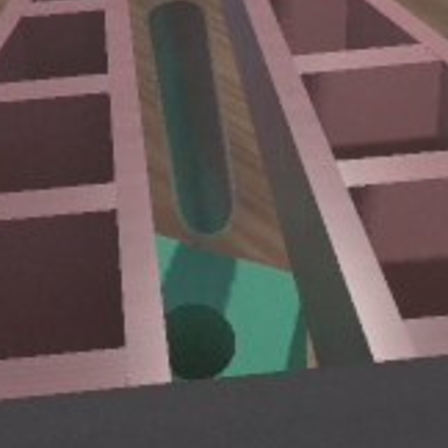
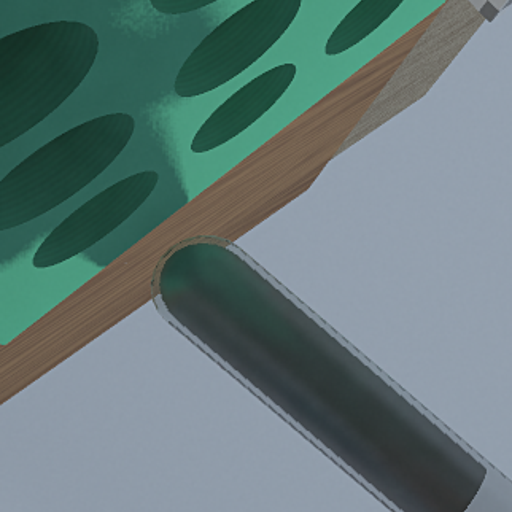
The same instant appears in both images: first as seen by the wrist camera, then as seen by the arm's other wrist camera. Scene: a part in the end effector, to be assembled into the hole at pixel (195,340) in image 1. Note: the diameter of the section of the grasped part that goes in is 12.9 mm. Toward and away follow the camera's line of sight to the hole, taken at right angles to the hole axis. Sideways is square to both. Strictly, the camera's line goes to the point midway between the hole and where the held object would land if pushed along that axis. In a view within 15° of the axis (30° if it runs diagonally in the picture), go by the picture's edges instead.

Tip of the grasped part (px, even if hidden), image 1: (209, 229)
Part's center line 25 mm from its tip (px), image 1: (193, 128)
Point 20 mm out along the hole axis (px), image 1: (190, 261)
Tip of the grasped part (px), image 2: (167, 252)
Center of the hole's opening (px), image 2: (98, 218)
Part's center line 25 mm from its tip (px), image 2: (312, 376)
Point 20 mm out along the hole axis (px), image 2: (225, 354)
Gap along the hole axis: 3 mm
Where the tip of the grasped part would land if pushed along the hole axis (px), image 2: (151, 236)
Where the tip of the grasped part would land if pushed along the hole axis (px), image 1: (210, 239)
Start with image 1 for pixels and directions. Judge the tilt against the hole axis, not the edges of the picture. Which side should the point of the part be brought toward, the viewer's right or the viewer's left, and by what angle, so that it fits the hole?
The viewer's left, 5°
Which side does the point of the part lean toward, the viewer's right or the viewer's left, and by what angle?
The viewer's right, 5°
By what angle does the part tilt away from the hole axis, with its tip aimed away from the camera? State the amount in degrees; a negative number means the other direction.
-4
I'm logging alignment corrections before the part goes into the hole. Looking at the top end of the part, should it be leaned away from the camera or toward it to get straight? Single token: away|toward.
toward
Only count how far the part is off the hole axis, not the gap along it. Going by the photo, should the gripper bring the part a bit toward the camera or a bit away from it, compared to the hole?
A bit toward the camera, 22 mm.
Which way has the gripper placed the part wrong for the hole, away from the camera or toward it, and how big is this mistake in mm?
Away from the camera, 22 mm.
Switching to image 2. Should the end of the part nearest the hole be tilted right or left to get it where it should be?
right
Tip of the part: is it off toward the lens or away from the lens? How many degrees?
Toward the lens, 3°
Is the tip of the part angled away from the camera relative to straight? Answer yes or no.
no
